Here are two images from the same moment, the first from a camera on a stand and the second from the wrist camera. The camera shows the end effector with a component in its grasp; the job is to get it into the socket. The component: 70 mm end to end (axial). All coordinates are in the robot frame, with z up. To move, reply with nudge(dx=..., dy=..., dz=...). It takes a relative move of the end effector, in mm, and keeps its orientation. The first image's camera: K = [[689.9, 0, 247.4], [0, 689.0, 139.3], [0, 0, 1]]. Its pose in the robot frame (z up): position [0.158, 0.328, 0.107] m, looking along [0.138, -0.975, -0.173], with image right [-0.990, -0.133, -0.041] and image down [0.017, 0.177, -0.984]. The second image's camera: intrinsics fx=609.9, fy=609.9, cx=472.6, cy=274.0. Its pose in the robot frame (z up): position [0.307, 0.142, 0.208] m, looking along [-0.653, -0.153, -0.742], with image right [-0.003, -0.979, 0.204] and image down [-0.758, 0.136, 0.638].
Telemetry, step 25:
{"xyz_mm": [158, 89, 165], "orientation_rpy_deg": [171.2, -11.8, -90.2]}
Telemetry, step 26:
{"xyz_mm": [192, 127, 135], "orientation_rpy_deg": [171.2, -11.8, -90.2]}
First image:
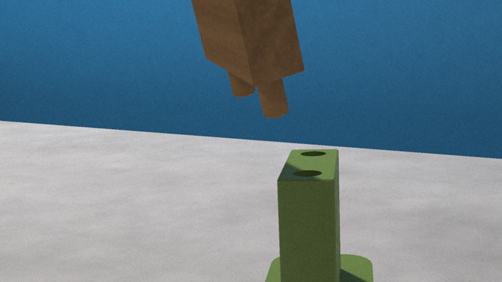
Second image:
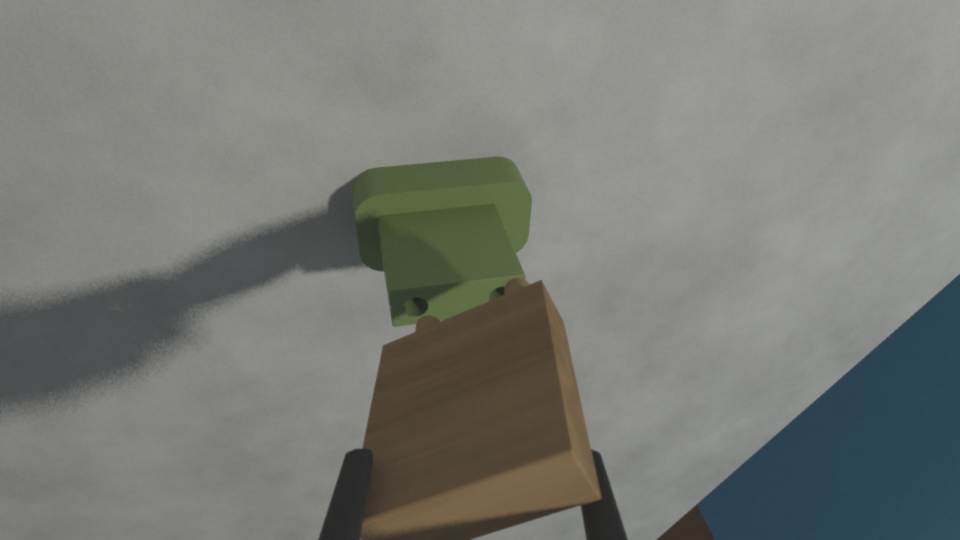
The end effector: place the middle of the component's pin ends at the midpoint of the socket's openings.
nudge(dx=-15, dy=1, dz=-19)
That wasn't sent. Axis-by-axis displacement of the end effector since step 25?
[34, 38, -30]
